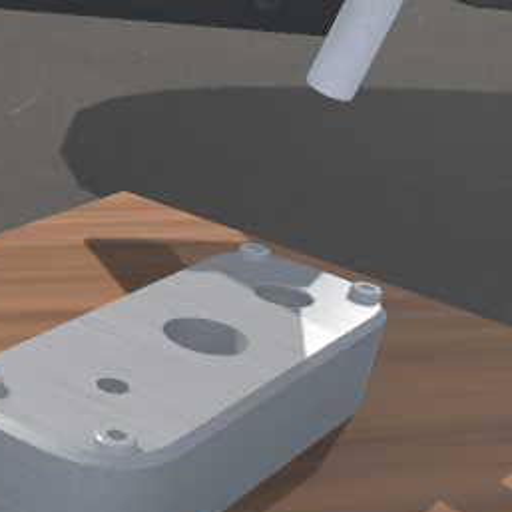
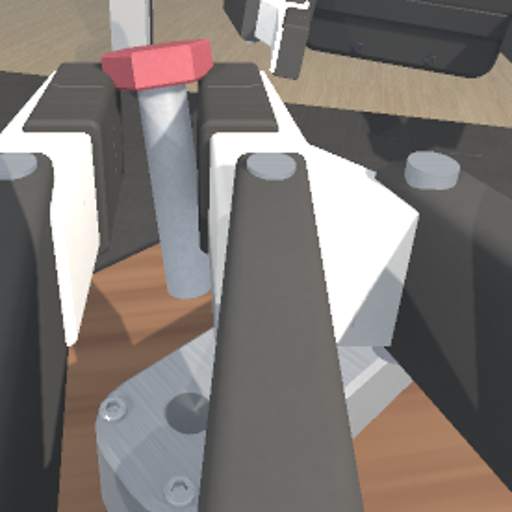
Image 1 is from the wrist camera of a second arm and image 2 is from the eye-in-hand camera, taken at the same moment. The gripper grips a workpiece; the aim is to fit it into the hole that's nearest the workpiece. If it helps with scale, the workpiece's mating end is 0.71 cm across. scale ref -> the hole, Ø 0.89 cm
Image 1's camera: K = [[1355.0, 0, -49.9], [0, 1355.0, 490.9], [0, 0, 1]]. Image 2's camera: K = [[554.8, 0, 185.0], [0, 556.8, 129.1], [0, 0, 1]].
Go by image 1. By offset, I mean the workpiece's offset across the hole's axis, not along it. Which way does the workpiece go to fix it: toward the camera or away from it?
Toward the camera, 2.4 mm.
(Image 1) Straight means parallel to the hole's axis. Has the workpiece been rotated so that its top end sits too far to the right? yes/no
yes
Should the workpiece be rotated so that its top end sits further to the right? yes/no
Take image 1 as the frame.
no
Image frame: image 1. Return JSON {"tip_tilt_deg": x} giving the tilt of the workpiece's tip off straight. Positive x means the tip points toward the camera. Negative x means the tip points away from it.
{"tip_tilt_deg": -6}
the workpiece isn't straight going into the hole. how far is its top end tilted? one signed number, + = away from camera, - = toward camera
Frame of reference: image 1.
-6°
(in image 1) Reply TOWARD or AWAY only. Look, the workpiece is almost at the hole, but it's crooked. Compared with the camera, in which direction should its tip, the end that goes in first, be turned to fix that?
TOWARD
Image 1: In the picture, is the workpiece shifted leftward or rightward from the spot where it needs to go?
It's shifted leftward.
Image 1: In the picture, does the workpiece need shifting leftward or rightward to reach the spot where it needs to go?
It needs shifting rightward.
